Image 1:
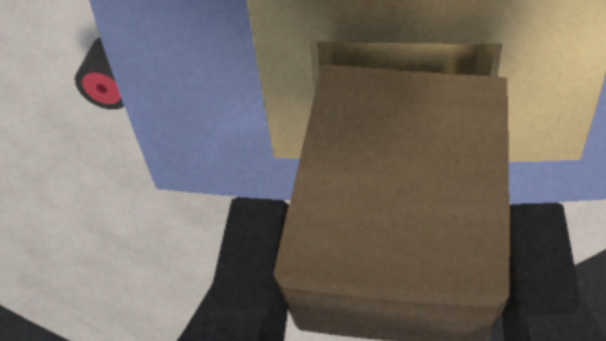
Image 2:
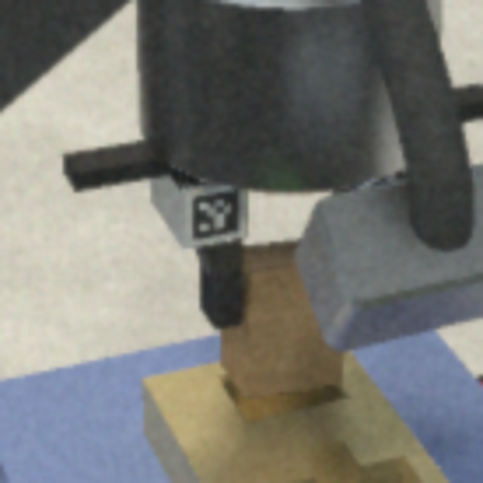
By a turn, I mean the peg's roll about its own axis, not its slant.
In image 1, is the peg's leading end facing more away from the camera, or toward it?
away
